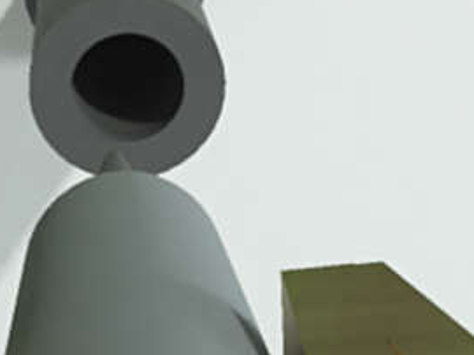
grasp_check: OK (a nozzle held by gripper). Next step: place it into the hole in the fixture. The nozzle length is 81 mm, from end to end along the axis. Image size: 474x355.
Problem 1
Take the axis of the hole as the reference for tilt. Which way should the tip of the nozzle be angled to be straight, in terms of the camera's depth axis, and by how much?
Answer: Toward the camera, 12°
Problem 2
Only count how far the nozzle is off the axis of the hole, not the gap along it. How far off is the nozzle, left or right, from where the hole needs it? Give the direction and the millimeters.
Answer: 2.0 mm left
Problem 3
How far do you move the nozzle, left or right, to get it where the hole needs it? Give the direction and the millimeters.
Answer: 2.0 mm right
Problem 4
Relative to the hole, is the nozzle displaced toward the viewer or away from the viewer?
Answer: Away from the viewer
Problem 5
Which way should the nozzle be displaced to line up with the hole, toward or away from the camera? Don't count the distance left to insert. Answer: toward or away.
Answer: toward
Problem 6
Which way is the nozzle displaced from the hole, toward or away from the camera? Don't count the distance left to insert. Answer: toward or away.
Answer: away
